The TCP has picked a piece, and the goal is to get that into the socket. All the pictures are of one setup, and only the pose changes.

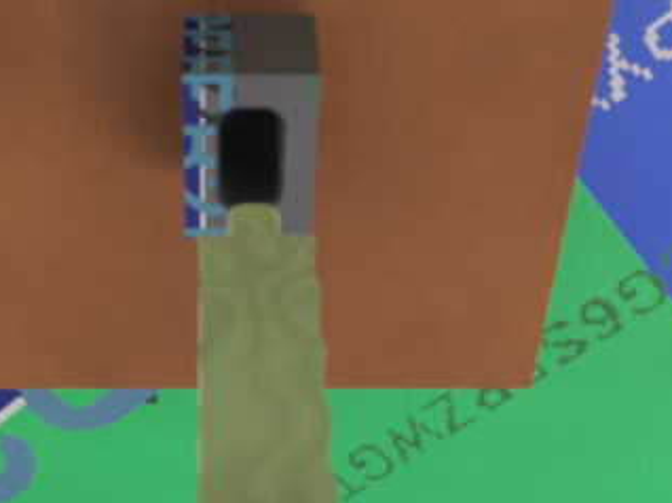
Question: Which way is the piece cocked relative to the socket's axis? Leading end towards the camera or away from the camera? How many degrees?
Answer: 0.0°
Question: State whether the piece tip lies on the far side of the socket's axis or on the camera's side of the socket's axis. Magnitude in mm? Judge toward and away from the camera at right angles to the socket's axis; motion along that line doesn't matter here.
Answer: 0.0 mm
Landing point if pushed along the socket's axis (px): (249, 160)
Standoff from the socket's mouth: 17.5 mm

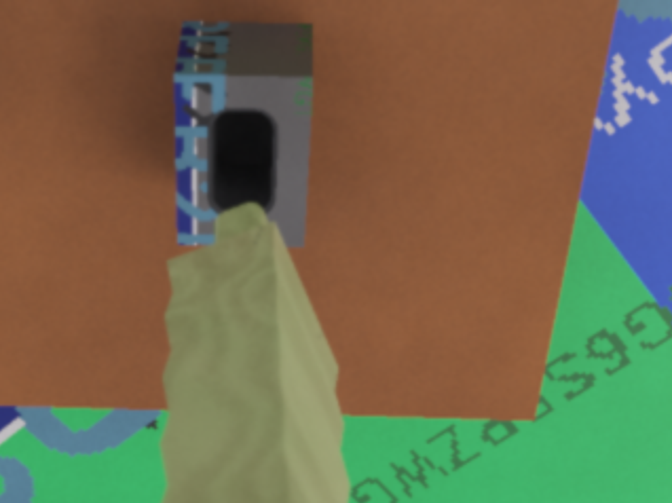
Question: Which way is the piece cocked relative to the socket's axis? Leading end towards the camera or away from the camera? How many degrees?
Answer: Towards, 3.9°
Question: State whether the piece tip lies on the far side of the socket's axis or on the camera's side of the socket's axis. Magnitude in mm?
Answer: Far side, 1.4 mm
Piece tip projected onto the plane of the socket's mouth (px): (256, 177)
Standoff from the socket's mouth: 15.8 mm

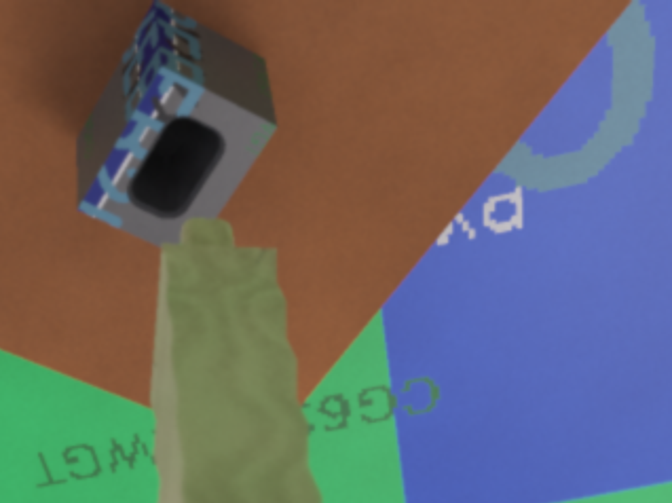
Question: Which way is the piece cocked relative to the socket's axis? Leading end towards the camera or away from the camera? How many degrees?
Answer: Away, 3.9°
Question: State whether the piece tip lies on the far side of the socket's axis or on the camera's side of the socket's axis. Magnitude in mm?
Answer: Camera's side, 0.5 mm
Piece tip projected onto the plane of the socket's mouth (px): (192, 163)
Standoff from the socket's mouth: 18.5 mm

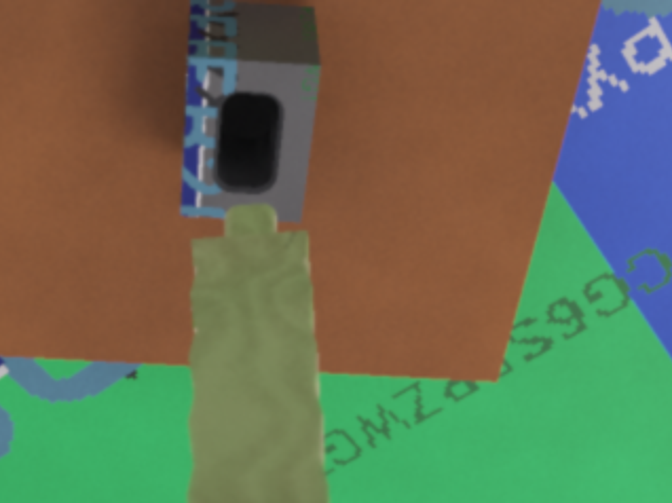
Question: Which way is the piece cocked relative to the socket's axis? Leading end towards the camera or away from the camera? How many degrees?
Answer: 0.0°
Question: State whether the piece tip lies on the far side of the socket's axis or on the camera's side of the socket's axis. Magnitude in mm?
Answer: Camera's side, 2.3 mm
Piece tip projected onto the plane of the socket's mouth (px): (248, 126)
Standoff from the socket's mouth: 25.4 mm

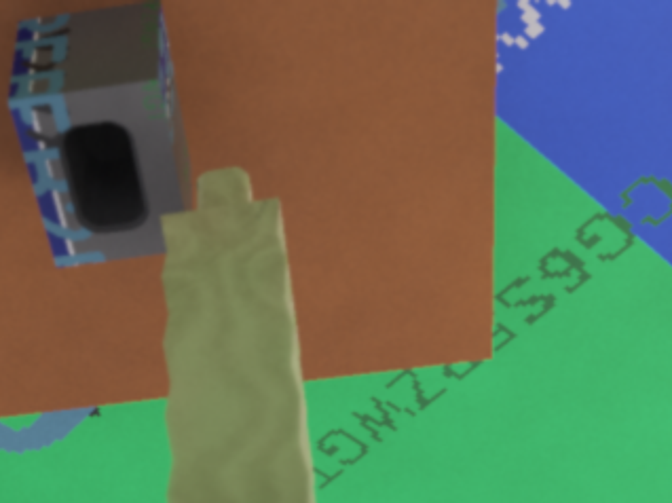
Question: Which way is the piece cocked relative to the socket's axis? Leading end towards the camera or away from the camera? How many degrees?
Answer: Away, 0.6°
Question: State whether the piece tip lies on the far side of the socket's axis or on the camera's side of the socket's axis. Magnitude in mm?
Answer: Far side, 1.9 mm
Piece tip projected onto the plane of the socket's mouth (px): (227, 197)
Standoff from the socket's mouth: 2.3 mm

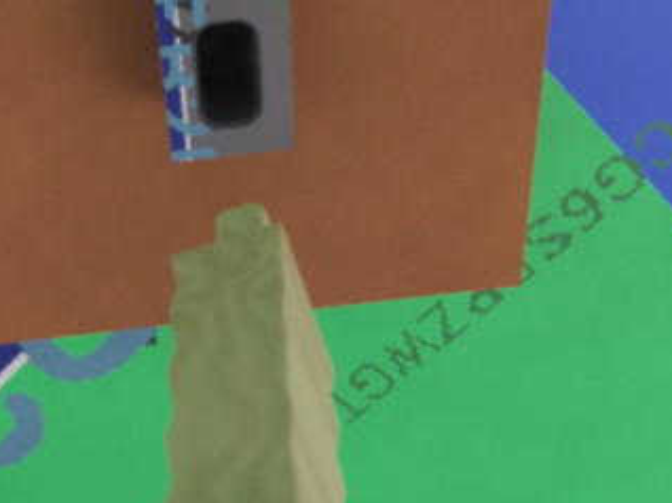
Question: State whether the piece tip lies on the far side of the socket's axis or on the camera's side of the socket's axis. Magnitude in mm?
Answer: Far side, 4.7 mm
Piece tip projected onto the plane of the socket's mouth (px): (229, 113)
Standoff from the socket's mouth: 28.8 mm

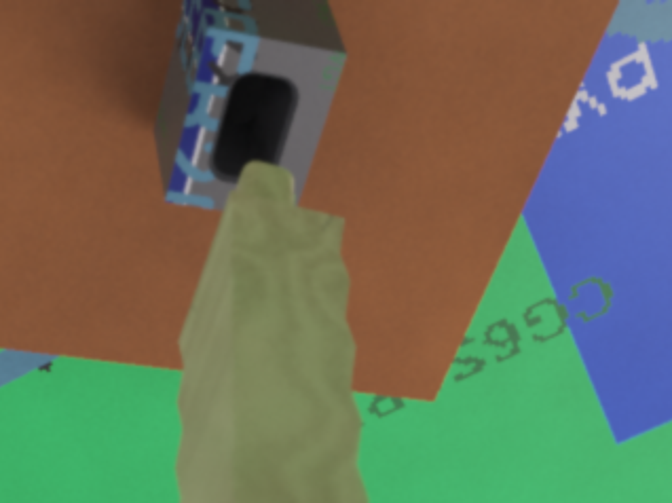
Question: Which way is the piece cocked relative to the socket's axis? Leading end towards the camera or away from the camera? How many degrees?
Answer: Towards, 1.1°
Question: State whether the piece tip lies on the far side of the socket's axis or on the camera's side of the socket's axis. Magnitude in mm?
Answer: Far side, 0.9 mm
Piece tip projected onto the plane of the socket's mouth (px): (240, 142)
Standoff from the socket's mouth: 12.4 mm
